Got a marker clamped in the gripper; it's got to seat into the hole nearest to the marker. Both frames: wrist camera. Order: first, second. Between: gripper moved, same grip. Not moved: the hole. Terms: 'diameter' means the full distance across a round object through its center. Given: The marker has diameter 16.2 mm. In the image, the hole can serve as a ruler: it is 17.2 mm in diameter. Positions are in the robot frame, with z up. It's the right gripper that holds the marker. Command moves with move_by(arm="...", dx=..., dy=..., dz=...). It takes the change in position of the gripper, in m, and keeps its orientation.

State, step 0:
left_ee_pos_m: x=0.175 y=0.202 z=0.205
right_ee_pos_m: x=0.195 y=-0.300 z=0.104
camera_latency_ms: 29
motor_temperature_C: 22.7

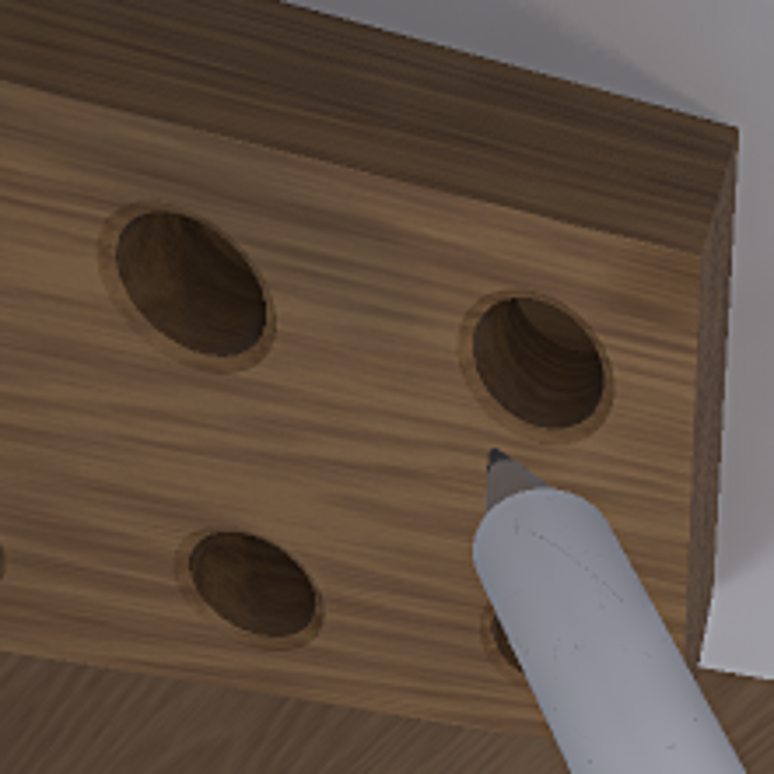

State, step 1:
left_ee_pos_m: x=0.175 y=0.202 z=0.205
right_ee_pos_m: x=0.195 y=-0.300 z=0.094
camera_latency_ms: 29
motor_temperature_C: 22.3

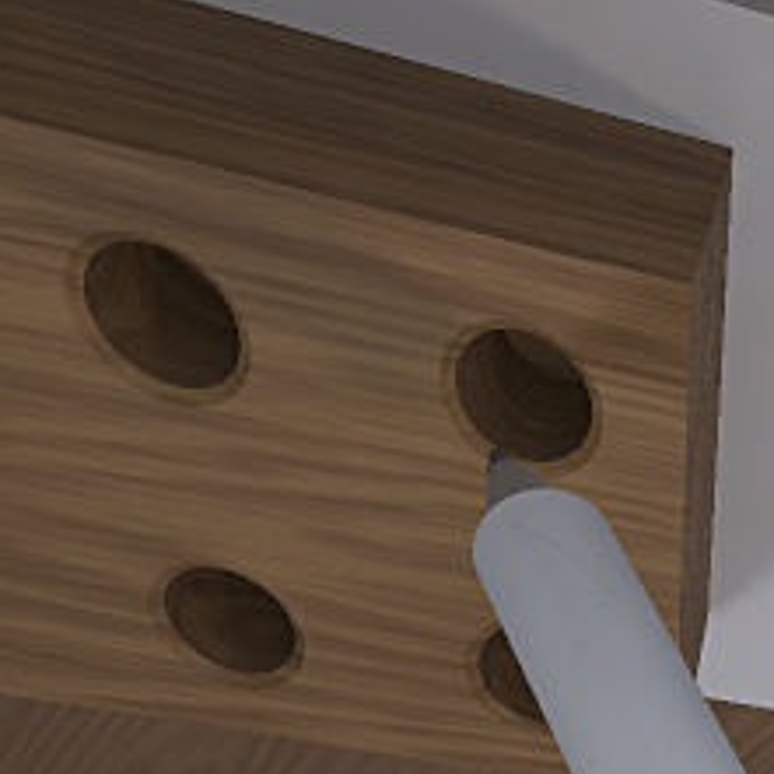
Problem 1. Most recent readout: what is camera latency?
29 ms
